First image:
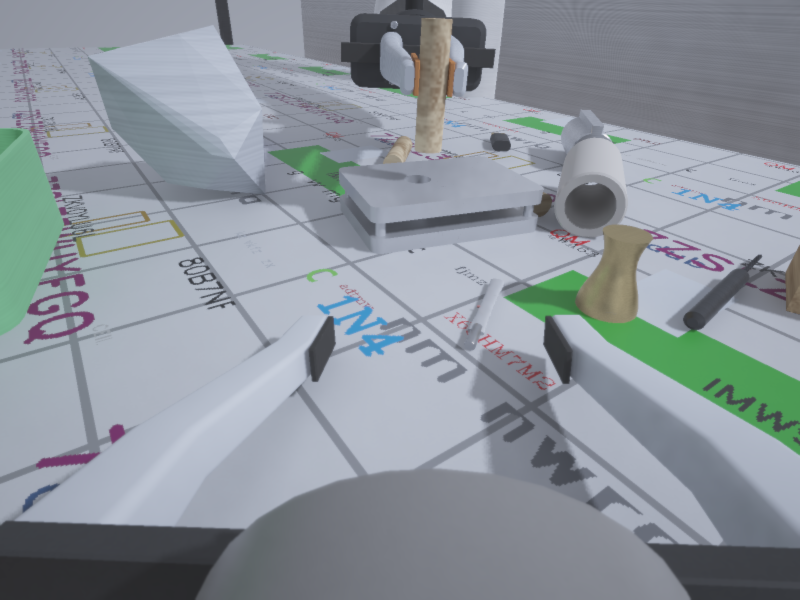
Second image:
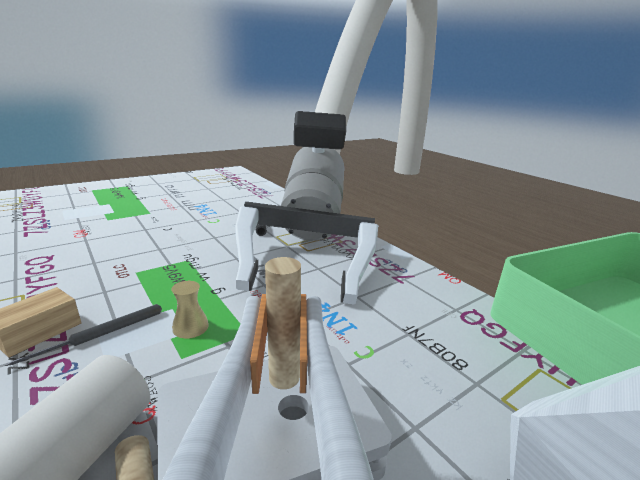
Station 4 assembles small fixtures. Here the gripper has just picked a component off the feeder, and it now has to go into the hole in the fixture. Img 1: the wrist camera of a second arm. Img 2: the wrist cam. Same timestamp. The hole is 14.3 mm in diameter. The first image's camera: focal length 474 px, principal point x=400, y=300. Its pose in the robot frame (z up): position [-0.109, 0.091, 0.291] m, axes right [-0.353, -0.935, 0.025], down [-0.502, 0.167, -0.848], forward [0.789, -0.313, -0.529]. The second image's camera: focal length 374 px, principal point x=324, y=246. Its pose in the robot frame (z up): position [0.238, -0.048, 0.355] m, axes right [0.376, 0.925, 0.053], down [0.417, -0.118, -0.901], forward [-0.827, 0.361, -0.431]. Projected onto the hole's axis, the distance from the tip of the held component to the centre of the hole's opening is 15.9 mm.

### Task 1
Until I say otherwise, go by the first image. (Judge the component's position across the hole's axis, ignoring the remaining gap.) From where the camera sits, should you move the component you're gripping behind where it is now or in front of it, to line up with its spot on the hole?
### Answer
Behind
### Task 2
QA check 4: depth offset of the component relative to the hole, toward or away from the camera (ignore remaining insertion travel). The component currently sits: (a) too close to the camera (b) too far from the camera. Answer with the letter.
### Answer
a
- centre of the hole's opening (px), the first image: x=417, y=179
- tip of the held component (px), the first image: x=427, y=149
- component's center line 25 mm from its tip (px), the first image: x=431, y=97
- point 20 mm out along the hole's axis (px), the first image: x=419, y=140
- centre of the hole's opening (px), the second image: x=293, y=406
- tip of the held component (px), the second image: x=284, y=377
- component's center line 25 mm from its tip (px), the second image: x=283, y=333
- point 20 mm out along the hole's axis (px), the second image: x=294, y=374
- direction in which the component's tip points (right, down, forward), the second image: [-0.04, 0.90, 0.43]
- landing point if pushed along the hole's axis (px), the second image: x=284, y=403
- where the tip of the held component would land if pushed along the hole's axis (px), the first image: x=426, y=180
